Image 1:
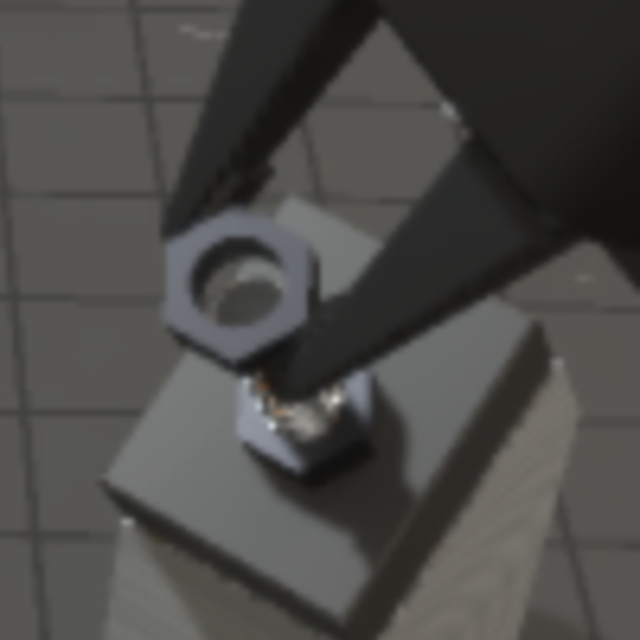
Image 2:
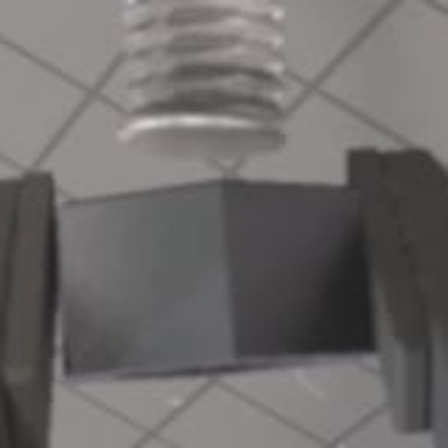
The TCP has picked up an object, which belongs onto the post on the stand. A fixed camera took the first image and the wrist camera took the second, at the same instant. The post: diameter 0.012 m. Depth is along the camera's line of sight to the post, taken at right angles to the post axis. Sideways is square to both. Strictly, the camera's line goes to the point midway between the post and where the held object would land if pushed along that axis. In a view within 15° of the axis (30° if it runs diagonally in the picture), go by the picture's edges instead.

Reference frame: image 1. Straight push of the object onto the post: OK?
Not yet. Tilt the object's back end 5 deg to the far side, pivoting on its leading end. Then push it straight on.
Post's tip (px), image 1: (253, 315)
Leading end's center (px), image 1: (248, 303)
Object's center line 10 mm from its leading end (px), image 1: (237, 282)
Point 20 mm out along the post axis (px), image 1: (222, 262)
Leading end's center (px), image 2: (202, 207)
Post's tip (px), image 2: (203, 145)
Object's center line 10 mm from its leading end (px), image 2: (213, 366)
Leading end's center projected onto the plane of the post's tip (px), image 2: (203, 144)
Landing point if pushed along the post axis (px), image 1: (254, 314)
